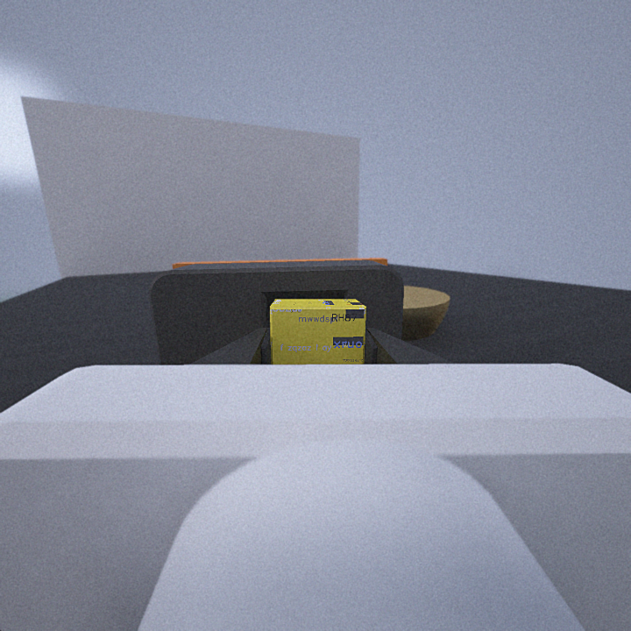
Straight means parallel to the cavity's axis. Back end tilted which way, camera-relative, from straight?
Toward the camera.
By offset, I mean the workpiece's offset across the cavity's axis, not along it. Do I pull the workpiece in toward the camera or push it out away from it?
Push it out away from the camera, 1.8 mm.
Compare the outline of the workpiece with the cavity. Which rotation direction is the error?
Clockwise
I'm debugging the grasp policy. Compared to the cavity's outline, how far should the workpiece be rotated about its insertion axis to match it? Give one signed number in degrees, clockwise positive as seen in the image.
-1.5°
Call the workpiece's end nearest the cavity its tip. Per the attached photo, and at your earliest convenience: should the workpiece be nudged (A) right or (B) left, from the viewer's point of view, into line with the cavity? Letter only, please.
B
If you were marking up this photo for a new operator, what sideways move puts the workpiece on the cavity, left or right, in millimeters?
Left, 4.1 mm
